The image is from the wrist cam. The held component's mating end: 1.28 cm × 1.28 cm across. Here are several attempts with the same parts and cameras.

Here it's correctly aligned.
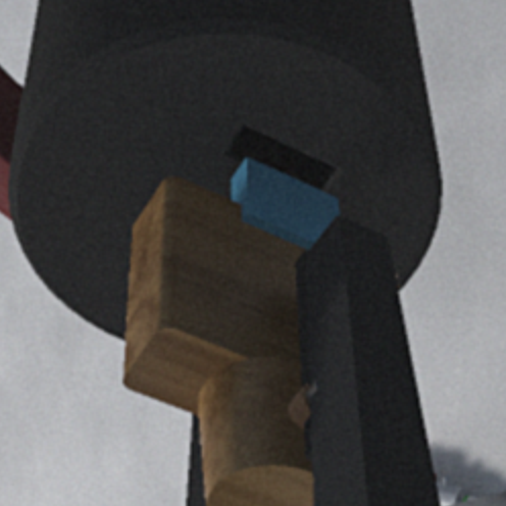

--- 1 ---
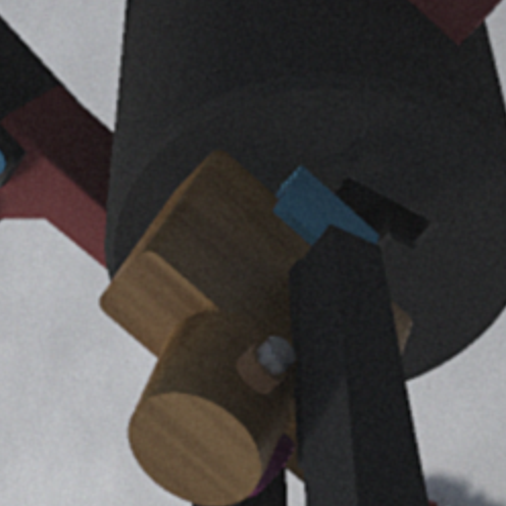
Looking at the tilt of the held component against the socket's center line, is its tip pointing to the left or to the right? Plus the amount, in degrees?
right, 15°

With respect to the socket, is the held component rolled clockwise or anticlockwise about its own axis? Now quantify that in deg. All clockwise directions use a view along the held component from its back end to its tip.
clockwise, 4°

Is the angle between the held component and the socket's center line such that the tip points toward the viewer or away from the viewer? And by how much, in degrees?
away, 13°

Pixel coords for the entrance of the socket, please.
[360, 236]

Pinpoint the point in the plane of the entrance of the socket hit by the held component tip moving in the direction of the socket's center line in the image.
[307, 212]

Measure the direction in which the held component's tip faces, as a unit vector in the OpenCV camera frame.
[0.29, -0.54, 0.79]

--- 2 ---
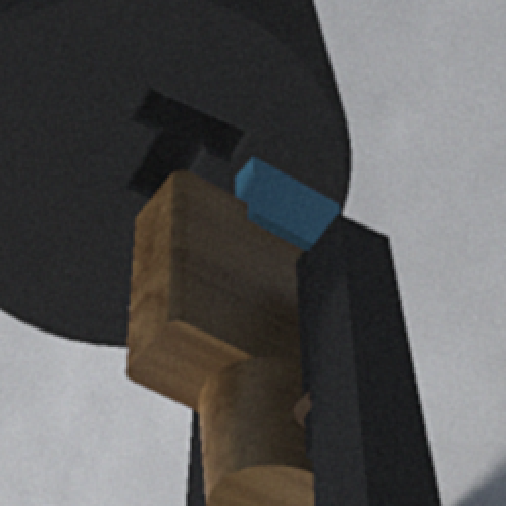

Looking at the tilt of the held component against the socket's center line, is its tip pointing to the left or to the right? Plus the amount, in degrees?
right, 5°

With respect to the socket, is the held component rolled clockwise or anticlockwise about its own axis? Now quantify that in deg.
clockwise, 5°

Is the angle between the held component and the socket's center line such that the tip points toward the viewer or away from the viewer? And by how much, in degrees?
toward, 4°

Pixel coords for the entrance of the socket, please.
[174, 154]

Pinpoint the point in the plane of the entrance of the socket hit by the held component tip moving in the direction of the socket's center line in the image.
[259, 177]

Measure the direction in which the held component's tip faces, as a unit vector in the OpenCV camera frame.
[0.00, -0.71, 0.70]

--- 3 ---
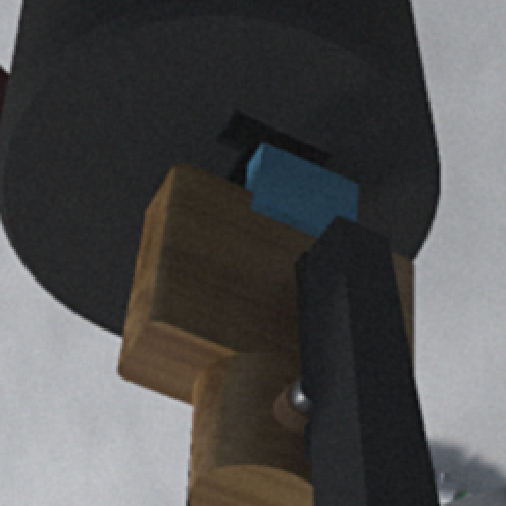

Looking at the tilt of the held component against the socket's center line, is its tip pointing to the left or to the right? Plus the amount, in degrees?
right, 6°

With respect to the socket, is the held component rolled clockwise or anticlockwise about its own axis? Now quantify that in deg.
anticlockwise, 3°

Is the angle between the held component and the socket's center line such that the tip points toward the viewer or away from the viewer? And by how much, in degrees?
toward, 2°

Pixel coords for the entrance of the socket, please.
[258, 175]

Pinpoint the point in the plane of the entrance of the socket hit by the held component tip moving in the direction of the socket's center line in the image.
[285, 186]

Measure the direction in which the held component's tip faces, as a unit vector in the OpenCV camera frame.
[0.09, -0.74, 0.66]

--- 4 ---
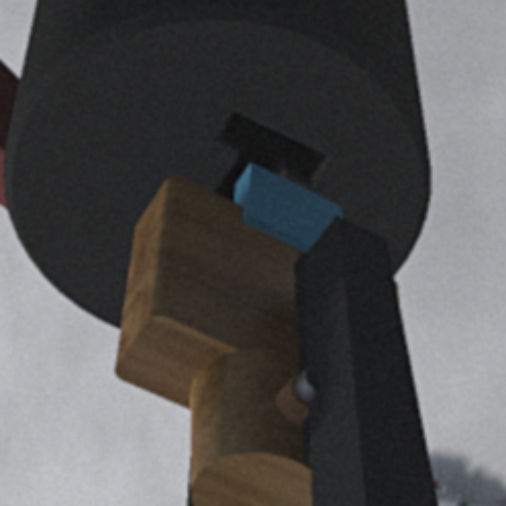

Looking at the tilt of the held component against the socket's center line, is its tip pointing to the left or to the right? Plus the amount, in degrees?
right, 2°

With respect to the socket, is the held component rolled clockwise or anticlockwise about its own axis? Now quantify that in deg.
0°

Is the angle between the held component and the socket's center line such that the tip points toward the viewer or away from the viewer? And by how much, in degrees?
away, 2°

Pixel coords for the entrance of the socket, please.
[255, 174]

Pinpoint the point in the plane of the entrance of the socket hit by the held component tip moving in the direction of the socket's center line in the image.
[269, 181]

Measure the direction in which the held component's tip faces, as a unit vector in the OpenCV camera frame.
[0.04, -0.67, 0.74]

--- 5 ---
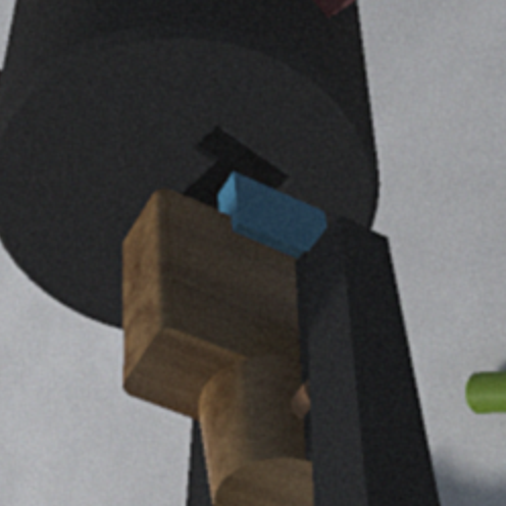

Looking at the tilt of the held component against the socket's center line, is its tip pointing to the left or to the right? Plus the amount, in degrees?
left, 3°

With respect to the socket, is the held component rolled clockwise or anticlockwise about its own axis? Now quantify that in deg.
anticlockwise, 11°

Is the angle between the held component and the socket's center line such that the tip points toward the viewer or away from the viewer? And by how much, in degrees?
away, 4°

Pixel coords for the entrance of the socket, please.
[222, 183]

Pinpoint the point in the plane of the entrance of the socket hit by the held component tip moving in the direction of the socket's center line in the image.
[250, 133]

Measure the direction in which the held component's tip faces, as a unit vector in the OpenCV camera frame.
[-0.05, -0.66, 0.75]

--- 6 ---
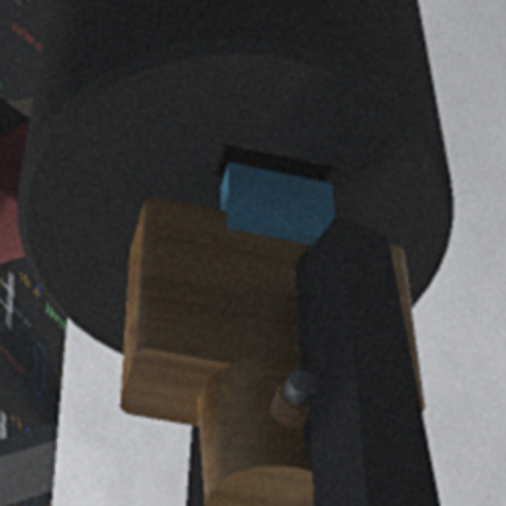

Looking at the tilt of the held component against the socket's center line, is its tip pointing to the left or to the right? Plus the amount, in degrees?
0°

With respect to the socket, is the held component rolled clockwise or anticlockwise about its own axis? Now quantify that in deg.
0°

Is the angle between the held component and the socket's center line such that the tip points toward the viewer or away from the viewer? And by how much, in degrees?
0°

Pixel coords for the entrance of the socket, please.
[265, 199]

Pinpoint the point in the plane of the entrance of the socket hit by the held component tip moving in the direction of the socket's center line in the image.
[265, 199]

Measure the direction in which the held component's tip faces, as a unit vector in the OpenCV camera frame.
[0.00, -0.71, 0.70]

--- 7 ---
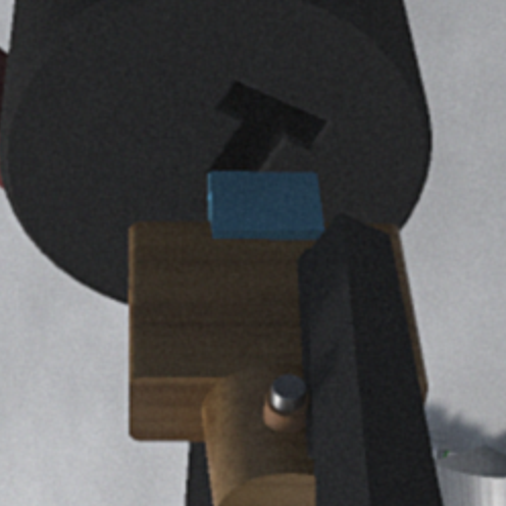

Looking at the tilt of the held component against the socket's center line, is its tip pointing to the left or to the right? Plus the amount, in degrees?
0°

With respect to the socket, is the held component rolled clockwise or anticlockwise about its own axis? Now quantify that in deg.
anticlockwise, 27°

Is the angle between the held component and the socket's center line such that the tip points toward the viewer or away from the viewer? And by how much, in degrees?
0°

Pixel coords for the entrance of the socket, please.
[256, 142]

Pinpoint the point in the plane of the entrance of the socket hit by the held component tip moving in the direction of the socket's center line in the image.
[255, 164]

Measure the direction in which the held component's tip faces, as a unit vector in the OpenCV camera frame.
[-0.04, -0.73, 0.69]
